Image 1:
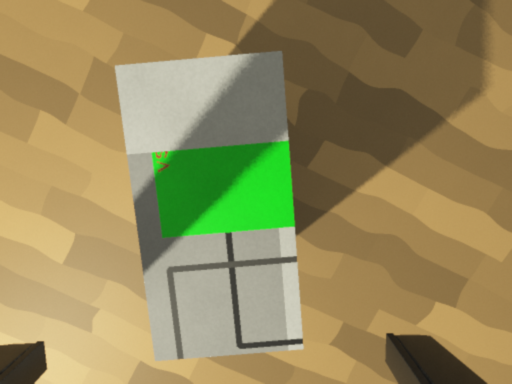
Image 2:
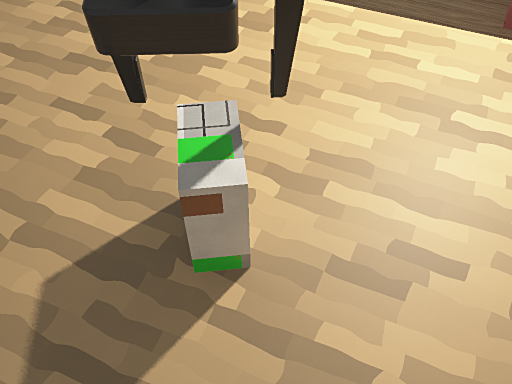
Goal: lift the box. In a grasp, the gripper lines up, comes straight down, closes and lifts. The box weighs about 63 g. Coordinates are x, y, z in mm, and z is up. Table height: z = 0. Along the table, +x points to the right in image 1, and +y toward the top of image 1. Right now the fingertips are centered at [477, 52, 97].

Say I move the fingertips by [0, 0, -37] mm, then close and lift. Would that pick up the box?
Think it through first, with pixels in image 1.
Open fingertips: [109, 290] and [343, 284]
Their height above the table: 60 mm
Way in: clear.
The fingers overlap it by 27 mm from their tips.
Width at the pads: 38 mm
Once gripped, the pads press on it head-on.
Weight: about 63 g
Center of mass: [227, 191], 30 mm horizontally from the middle of where it's gripped
The pads can hold that.
Answer: Yes

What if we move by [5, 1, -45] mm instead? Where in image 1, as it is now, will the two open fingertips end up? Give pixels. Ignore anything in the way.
[133, 275] and [353, 270]
